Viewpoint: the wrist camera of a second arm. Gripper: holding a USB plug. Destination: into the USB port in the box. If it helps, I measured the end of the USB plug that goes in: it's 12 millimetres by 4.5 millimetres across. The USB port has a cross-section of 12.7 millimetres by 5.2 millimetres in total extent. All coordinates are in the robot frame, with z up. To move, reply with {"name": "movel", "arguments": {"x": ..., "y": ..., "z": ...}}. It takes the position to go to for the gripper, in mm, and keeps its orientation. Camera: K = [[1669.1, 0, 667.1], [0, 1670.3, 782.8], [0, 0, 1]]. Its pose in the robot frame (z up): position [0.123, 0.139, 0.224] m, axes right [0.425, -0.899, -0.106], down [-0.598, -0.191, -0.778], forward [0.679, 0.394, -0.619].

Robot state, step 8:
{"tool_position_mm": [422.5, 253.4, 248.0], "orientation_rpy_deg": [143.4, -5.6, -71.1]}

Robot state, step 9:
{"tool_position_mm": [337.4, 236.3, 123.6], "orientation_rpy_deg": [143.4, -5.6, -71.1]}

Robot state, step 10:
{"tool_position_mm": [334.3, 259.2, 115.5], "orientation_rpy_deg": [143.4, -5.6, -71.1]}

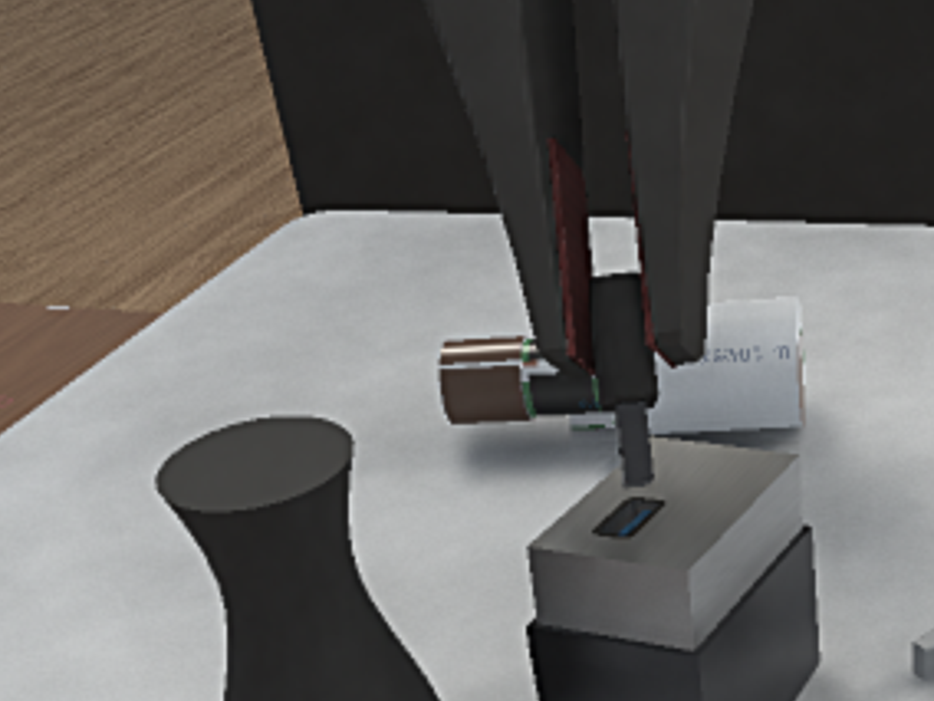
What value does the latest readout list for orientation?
[143.4, -5.6, -71.1]
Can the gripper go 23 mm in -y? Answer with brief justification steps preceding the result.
Now at [334.3, 259.2, 115.5]
Move by [0.0, -23.0, 0.0]
x: 334.3 + 0.0 = 334.3
y: 259.2 - 23.0 = 236.2
z: 115.5 + 0.0 = 115.5
=> {"name": "movel", "arguments": {"x": 334.3, "y": 236.2, "z": 115.5}}
